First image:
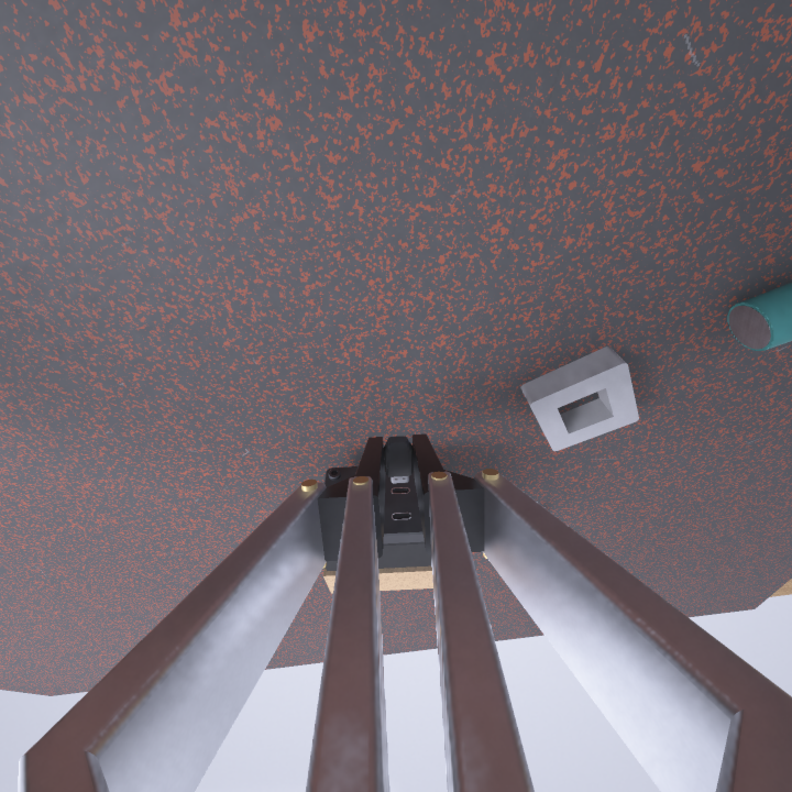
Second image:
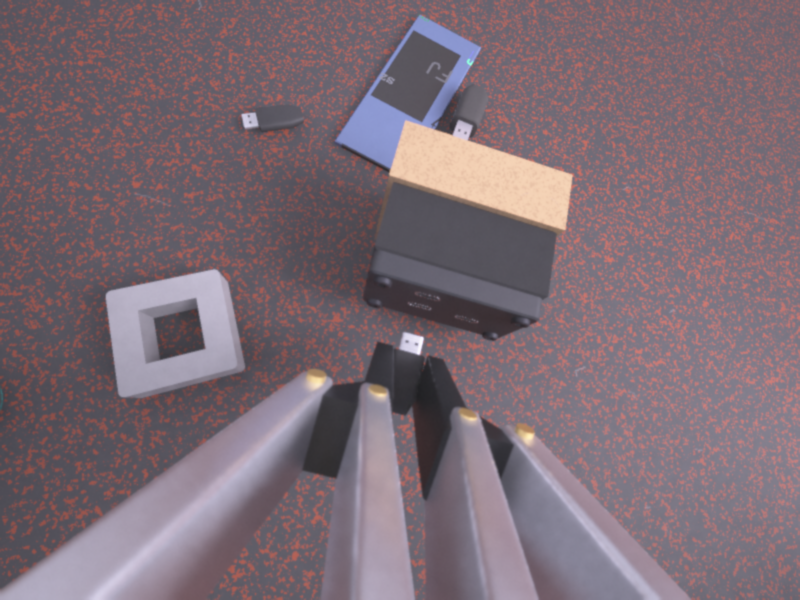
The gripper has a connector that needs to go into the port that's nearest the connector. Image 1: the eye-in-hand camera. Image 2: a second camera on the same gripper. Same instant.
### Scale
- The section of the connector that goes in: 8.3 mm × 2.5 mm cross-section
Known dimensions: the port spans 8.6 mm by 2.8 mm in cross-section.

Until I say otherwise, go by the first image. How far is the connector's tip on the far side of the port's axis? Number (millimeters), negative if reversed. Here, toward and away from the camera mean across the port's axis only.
-2.9
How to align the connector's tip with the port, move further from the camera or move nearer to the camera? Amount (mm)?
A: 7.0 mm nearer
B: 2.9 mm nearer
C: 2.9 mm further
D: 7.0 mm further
C
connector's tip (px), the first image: (400, 480)
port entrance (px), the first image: (400, 490)
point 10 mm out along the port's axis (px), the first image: (399, 478)
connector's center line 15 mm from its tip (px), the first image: (398, 460)
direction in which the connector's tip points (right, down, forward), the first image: [0.04, 0.76, 0.65]
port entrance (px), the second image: (419, 305)
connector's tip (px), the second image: (413, 334)
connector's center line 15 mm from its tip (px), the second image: (403, 374)
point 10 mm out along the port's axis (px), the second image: (413, 330)
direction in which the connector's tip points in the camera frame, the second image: [0.24, -0.93, 0.29]
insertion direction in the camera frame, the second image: [0.24, -0.93, 0.29]
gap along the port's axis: 12.6 mm
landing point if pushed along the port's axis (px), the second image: (420, 303)
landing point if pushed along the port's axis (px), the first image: (401, 495)
